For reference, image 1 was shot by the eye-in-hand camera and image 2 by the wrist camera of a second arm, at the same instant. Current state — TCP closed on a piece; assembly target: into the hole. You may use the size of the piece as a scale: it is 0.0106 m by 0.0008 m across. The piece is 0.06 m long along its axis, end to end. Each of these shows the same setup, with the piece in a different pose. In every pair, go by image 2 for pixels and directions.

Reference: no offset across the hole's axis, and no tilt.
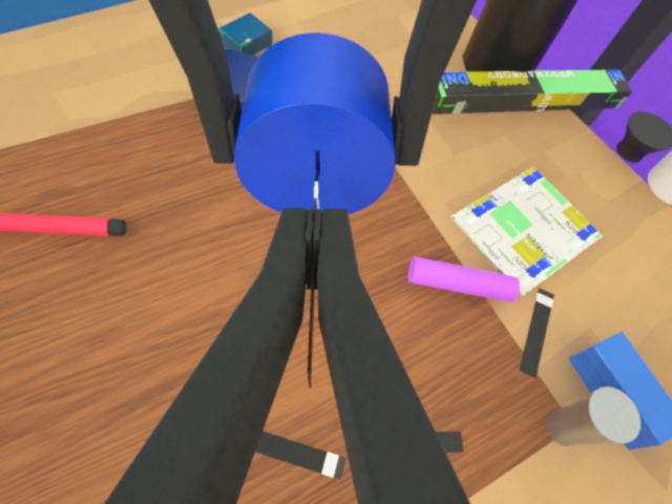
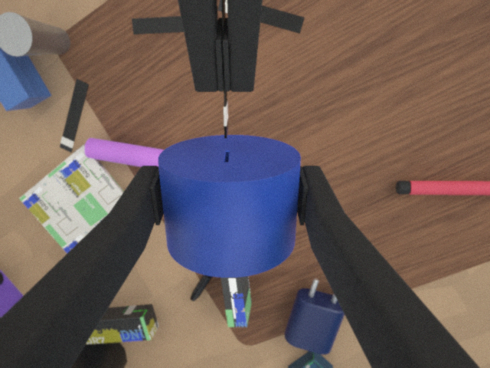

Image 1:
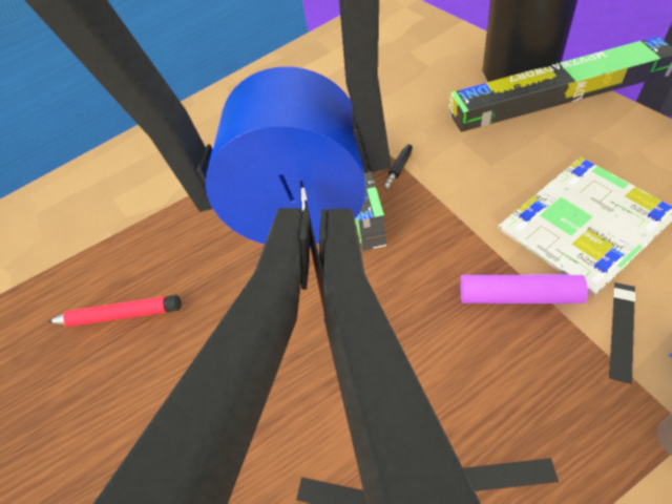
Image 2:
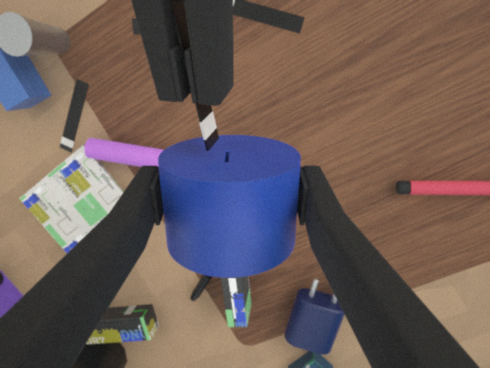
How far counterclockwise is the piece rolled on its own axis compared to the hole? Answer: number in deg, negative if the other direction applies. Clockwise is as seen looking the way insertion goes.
-16.0
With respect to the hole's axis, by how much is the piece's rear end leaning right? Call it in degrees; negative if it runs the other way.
-10.6
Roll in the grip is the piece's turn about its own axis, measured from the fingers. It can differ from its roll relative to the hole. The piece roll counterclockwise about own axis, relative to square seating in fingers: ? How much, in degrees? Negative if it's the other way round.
0.9
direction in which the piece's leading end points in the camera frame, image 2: [0.18, 0.87, 0.47]

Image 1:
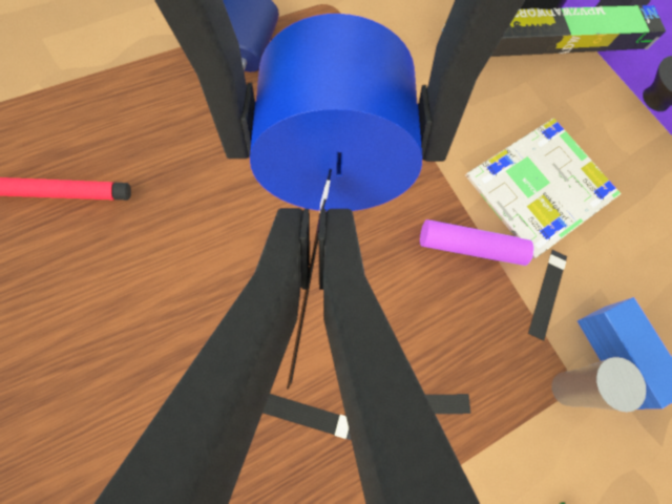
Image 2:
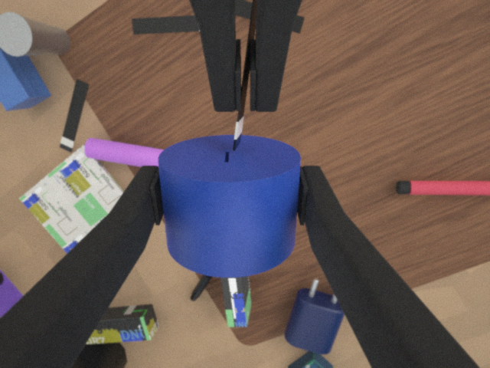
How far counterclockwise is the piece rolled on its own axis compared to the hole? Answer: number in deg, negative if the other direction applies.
-9.5
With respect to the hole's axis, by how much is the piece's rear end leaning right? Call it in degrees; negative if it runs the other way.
7.9
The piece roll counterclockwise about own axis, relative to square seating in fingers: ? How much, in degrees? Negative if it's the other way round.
-9.5
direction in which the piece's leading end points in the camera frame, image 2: [-0.14, 0.91, 0.40]

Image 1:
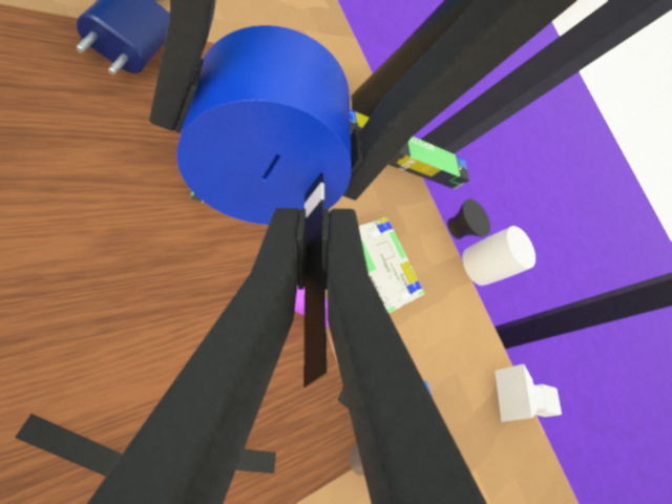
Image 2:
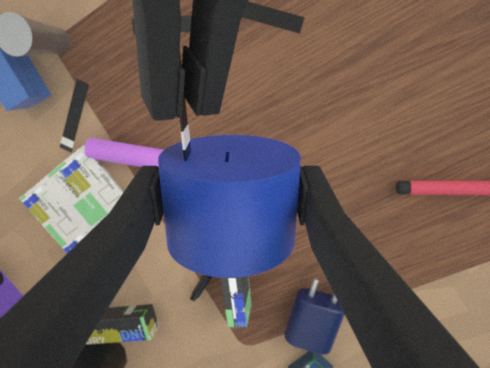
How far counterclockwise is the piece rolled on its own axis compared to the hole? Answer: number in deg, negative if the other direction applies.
-0.3
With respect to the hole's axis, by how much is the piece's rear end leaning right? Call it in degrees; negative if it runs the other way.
-2.2
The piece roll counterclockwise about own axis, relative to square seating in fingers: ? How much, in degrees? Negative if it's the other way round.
-28.9
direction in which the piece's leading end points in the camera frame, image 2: [0.04, 0.91, 0.40]

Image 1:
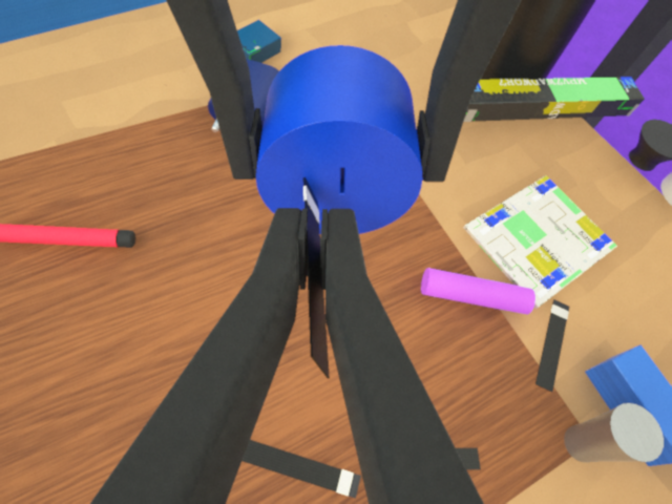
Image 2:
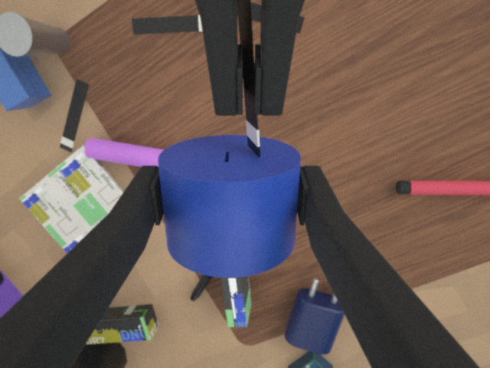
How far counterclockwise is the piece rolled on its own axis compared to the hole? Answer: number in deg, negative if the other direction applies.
19.2
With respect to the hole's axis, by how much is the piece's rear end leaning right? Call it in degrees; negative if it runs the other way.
-4.5
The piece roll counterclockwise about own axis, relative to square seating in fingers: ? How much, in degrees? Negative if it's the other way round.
19.5
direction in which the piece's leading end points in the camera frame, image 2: [0.08, 0.85, 0.52]

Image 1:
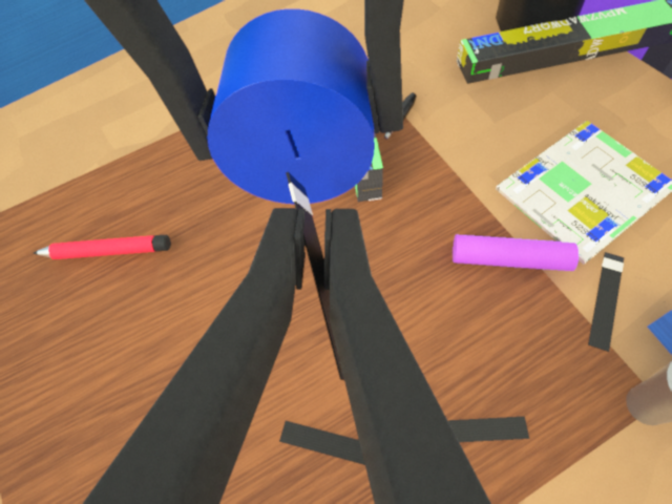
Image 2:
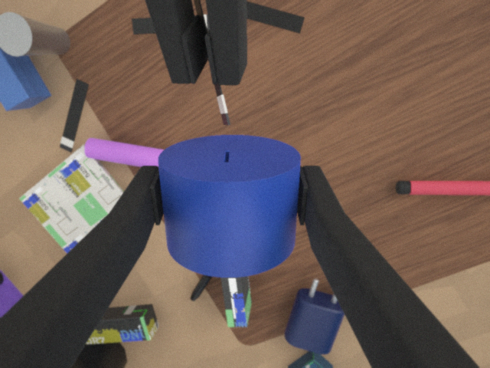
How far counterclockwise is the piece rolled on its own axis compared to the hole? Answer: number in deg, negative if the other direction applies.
13.5
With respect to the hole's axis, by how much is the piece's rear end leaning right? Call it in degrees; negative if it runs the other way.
-12.5
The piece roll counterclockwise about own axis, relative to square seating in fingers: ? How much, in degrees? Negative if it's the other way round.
24.8
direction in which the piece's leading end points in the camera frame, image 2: [0.23, 0.95, 0.22]
